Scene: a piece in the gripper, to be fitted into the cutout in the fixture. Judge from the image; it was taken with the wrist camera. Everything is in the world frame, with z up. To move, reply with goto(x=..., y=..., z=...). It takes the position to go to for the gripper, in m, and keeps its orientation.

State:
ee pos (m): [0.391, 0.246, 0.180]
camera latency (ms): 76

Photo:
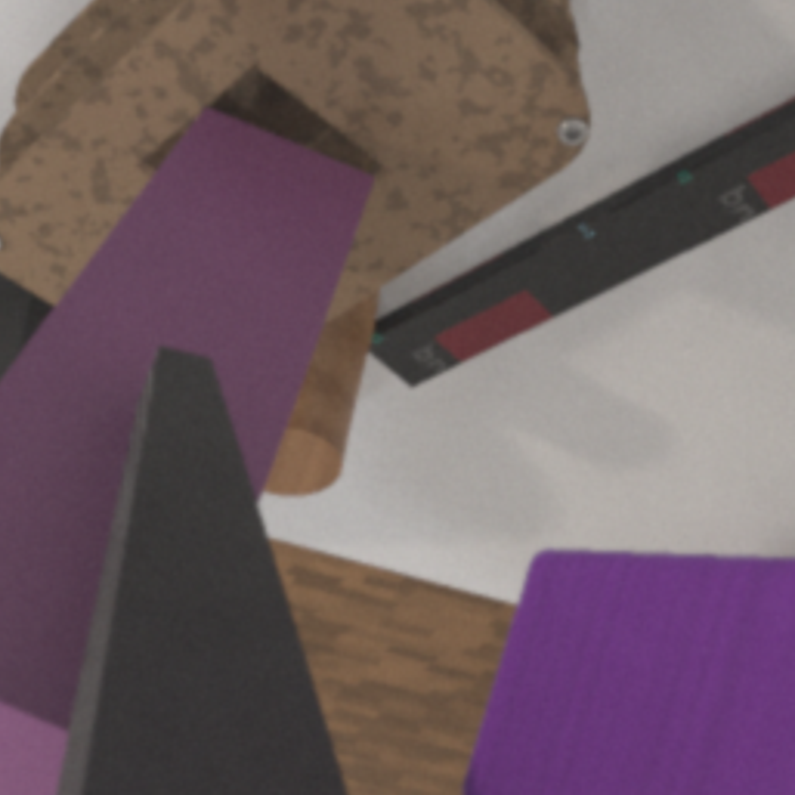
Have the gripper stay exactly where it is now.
goto(x=0.391, y=0.246, z=0.180)
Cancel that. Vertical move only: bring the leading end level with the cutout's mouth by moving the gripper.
goto(x=0.391, y=0.246, z=0.166)
